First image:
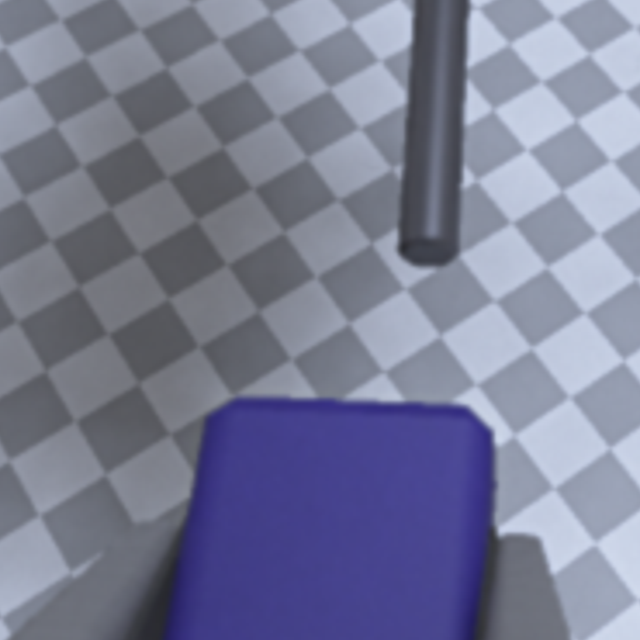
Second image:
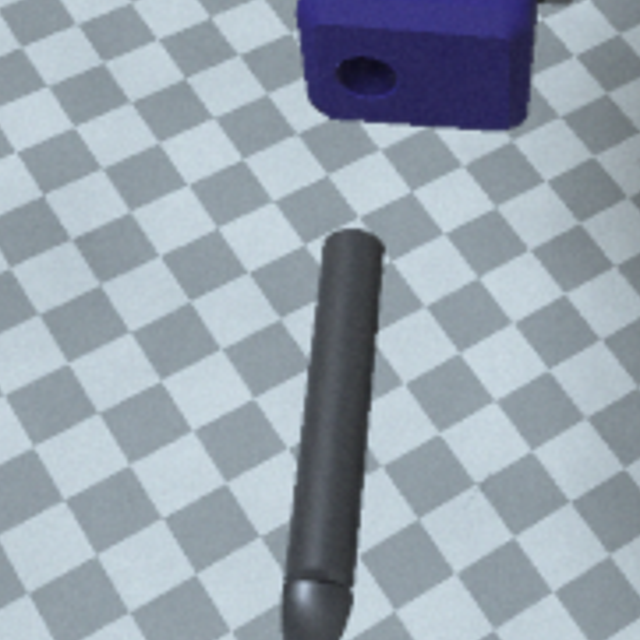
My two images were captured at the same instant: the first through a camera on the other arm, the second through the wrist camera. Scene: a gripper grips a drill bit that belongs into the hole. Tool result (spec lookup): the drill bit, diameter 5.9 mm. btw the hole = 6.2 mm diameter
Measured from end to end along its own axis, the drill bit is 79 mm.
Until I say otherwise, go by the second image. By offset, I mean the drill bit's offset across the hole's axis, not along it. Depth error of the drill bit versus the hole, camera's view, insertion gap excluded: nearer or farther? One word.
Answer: farther

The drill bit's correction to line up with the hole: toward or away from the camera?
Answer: Toward

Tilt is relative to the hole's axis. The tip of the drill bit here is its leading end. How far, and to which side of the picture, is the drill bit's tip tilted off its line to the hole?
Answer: 2.8° to the left

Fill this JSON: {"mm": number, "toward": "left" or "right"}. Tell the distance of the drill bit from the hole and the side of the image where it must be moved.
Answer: {"mm": 1.6, "toward": "left"}
